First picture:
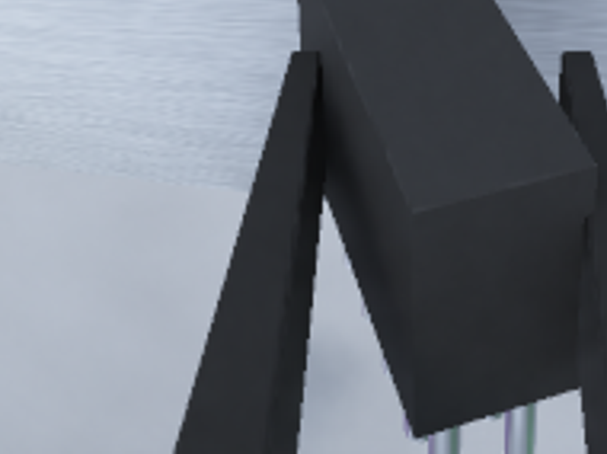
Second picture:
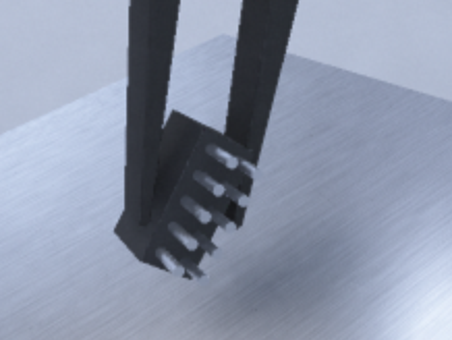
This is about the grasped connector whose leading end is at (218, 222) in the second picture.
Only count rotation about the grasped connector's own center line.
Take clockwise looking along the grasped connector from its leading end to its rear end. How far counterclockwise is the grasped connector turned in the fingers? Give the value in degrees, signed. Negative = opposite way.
-19.1
